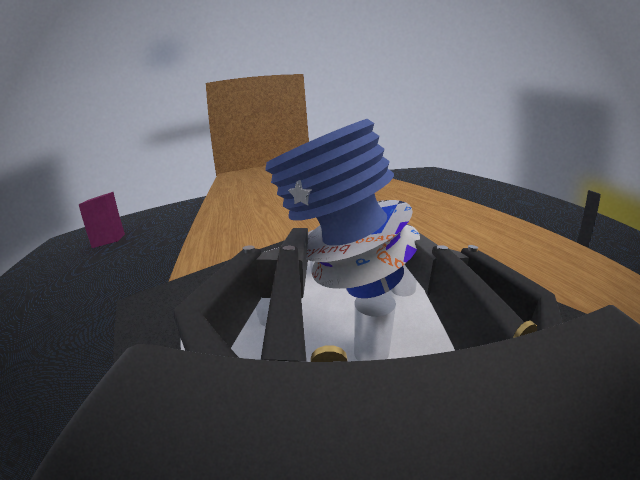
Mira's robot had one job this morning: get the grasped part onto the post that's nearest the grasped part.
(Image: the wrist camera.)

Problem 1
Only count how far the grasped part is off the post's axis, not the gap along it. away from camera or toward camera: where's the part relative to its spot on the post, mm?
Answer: away from camera, 2.9 mm
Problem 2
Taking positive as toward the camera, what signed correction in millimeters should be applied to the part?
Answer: +2.9 mm
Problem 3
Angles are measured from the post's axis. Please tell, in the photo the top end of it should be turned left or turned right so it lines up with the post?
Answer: right
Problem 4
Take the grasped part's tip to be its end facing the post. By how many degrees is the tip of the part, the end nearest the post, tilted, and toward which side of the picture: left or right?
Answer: 19° to the right
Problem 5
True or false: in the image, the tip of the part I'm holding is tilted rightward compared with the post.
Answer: True
